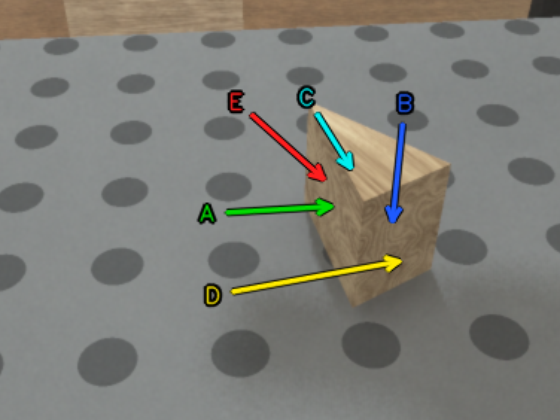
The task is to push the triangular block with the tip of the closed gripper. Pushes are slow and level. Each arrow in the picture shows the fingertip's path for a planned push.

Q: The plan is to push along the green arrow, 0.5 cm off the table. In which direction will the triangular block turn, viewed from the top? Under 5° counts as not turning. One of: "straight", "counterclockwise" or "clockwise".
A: clockwise
